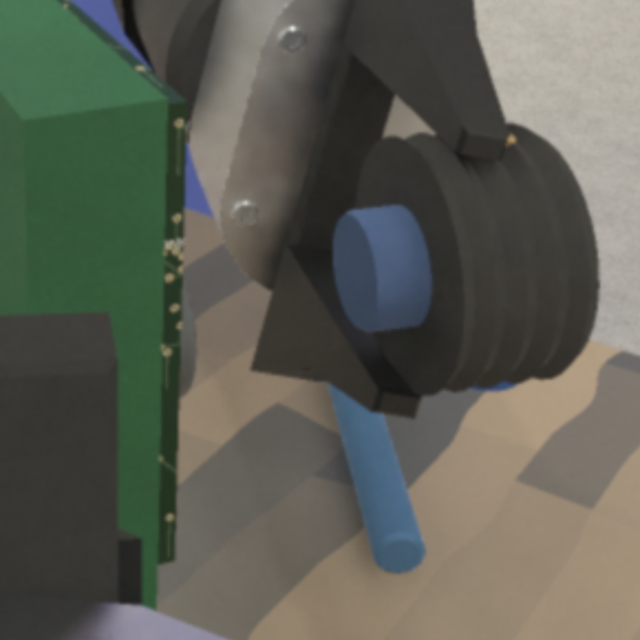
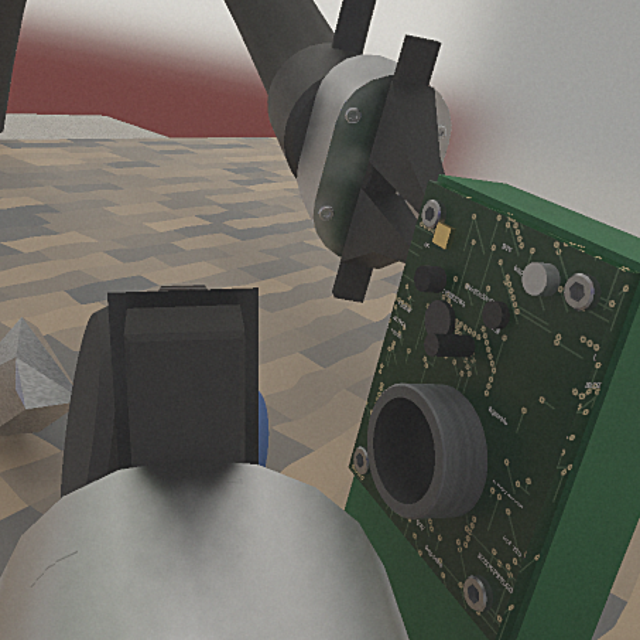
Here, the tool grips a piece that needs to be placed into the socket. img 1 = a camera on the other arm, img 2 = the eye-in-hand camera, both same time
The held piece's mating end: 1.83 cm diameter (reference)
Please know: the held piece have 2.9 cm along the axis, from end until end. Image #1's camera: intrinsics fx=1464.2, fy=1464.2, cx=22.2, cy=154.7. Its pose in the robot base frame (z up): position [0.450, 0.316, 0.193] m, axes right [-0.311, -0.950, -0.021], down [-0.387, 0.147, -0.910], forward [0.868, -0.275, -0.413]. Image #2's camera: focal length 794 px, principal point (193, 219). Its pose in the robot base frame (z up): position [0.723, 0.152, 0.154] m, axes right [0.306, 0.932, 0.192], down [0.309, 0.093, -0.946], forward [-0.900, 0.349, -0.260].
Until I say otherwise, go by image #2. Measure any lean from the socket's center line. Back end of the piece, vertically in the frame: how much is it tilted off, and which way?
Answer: 5°, up
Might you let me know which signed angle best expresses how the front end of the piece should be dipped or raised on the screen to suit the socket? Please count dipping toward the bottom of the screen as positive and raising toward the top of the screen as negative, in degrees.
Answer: -5°
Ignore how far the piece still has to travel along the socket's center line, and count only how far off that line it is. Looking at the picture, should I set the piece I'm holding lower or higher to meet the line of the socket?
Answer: lower
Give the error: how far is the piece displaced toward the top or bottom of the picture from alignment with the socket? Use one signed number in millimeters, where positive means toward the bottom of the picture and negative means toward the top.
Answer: -1.5 mm
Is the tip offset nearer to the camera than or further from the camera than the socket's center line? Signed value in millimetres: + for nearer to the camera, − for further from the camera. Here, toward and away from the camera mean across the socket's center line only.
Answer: +0.7
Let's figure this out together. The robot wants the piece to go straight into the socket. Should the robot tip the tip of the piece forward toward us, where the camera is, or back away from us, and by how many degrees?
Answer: Back away from us, 6 degrees.
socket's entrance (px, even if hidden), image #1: (164, 317)
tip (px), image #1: (354, 271)
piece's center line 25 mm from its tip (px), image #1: (510, 252)
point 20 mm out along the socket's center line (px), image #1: (289, 293)
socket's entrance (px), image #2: (402, 449)
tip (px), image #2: (250, 441)
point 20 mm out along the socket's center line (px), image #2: (304, 450)
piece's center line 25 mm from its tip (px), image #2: (103, 428)
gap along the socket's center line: 30.6 mm
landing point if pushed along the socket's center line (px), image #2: (403, 441)
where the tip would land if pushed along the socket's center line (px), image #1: (165, 307)
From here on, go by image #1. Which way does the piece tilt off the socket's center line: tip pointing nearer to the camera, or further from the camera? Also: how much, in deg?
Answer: further, 7°
